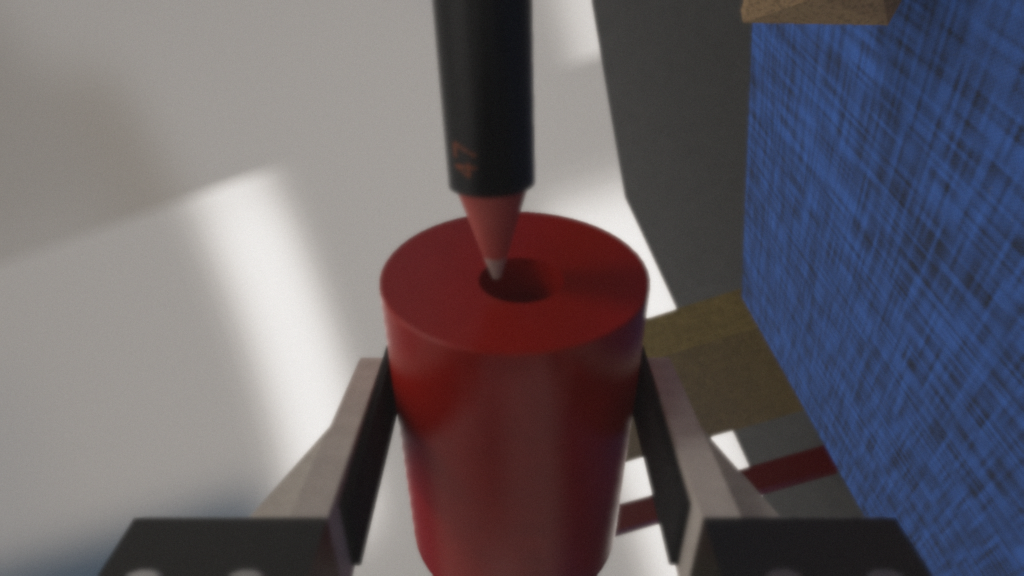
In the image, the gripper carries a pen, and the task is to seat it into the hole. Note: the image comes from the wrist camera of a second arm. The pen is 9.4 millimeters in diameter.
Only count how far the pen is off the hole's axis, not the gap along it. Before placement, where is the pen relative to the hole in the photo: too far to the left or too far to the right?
It's too far to the left.

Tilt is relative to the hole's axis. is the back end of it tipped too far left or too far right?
left

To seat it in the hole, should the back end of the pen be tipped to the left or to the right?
right

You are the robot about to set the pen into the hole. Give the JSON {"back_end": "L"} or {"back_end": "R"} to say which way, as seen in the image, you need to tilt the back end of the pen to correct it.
{"back_end": "R"}

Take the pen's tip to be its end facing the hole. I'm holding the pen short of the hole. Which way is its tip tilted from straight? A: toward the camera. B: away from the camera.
A

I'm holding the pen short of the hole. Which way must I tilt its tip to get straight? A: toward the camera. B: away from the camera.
B

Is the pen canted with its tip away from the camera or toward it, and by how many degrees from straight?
Tip toward the camera, 4°
